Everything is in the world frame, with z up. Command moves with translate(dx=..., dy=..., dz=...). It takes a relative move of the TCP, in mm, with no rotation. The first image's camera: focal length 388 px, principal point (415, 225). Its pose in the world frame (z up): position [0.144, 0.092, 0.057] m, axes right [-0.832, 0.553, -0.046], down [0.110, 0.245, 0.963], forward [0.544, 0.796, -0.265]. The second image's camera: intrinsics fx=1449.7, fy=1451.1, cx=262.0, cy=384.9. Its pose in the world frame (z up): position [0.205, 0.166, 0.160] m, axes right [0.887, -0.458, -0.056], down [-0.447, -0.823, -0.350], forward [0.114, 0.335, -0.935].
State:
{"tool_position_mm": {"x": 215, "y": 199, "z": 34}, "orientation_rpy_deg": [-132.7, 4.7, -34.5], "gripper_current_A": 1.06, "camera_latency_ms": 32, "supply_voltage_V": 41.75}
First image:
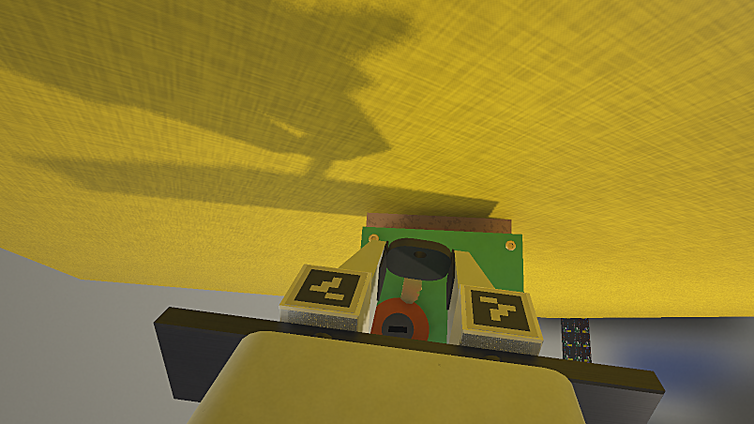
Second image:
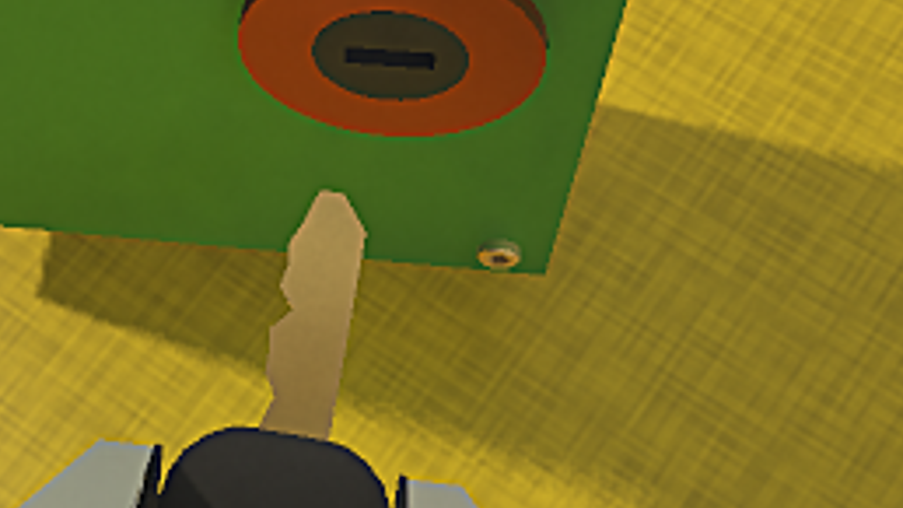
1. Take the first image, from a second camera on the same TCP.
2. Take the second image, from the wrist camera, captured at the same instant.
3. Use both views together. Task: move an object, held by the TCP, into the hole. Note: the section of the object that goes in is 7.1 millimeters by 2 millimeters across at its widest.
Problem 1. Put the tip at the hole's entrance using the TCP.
translate(dx=8, dy=4, dz=11)
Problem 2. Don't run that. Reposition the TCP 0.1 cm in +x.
translate(dx=1, dy=0, dz=0)
